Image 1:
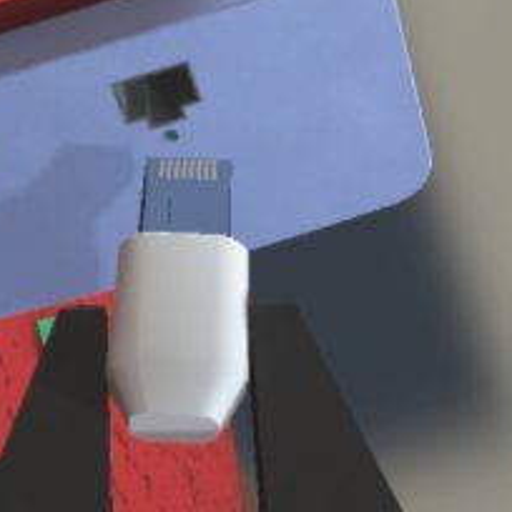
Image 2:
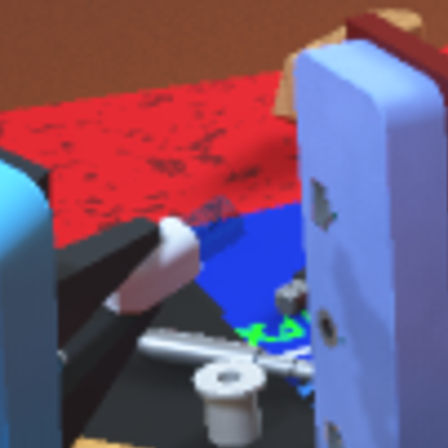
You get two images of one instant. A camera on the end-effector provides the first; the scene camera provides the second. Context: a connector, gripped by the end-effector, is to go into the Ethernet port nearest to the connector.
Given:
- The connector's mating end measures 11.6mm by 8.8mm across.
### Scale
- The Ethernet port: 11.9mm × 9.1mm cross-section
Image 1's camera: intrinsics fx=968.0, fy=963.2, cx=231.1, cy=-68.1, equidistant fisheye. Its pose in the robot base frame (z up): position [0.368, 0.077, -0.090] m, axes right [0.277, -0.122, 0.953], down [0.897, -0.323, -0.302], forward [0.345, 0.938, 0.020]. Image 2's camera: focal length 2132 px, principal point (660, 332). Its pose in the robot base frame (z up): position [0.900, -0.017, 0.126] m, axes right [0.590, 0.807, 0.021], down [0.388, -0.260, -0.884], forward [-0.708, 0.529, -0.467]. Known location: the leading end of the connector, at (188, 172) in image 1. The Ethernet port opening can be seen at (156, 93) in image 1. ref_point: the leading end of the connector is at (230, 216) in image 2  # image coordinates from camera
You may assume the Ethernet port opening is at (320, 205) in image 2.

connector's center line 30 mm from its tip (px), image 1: (177, 360)
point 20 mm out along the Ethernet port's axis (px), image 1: (164, 159)
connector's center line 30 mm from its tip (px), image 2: (137, 275)
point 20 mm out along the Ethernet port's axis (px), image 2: (250, 223)
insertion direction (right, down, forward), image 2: [0.81, -0.26, 0.53]
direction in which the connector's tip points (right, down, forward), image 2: [0.65, -0.51, 0.57]
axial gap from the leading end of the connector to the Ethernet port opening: 25.2 mm
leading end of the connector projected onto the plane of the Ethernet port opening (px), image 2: (319, 194)
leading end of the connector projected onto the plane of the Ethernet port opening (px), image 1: (175, 87)
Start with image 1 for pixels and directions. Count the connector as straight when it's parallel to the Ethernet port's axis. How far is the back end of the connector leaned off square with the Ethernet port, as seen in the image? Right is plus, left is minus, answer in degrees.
-9°
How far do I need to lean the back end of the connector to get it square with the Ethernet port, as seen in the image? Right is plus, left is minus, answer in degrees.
9°
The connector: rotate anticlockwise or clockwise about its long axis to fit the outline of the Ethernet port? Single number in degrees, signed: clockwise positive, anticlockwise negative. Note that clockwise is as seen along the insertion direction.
-17
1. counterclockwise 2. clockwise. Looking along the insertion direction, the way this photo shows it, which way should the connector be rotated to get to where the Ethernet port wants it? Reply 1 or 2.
1
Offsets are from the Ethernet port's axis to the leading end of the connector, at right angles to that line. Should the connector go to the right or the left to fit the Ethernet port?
It should go to the left.
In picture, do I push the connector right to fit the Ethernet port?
No
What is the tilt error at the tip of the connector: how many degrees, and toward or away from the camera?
15° toward the camera
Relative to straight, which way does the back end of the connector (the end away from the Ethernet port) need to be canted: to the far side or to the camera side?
Camera side
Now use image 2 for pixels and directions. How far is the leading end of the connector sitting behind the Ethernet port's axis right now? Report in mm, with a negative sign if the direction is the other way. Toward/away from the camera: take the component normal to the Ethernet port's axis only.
-1.5
